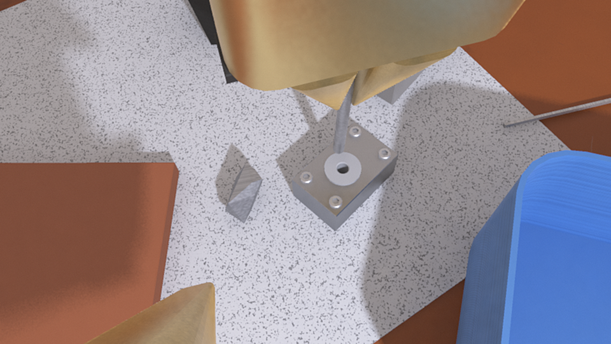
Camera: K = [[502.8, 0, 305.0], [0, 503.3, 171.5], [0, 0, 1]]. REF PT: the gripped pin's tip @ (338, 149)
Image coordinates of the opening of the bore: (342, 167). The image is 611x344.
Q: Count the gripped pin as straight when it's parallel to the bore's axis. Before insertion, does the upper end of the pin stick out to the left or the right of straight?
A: right
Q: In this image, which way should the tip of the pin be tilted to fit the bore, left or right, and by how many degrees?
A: Right, 2.1 degrees
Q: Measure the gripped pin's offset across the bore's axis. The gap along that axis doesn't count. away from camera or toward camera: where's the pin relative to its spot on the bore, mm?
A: away from camera, 9 mm
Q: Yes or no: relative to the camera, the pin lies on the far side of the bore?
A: Yes
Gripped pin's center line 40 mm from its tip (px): (344, 104)
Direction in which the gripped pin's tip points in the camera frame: [-0.01, 0.48, 0.88]
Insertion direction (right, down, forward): [0.02, 0.48, 0.88]
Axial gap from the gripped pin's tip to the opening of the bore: 4 mm
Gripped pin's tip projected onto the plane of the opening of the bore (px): (338, 152)
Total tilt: 2.2 deg
